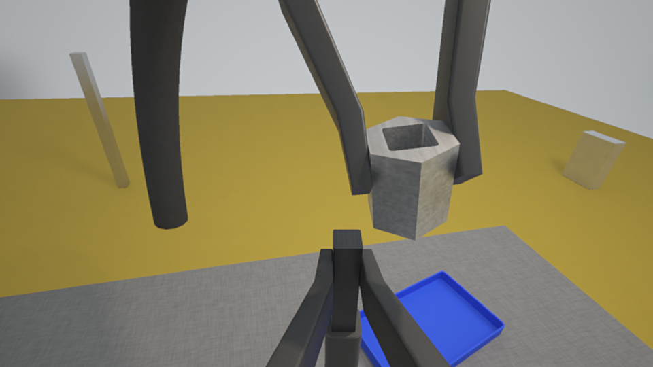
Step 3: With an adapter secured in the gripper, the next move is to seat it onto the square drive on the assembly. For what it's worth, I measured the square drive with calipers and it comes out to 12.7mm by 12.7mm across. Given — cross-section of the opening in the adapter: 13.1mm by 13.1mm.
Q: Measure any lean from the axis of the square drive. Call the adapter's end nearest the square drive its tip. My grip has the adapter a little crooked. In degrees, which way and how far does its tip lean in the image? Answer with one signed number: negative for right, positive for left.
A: -6°
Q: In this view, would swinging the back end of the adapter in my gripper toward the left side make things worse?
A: Yes
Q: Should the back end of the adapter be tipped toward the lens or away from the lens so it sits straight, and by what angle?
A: Away from the lens, 8°
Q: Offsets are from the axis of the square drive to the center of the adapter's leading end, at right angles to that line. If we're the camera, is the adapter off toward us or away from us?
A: toward us
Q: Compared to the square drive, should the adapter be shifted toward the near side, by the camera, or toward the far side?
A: Toward the far side, 15.7 mm.
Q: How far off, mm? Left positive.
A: -20.4 mm
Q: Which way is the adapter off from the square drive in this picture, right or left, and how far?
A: Right, 20.4 mm
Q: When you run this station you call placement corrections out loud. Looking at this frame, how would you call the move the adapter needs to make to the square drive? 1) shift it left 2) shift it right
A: 1
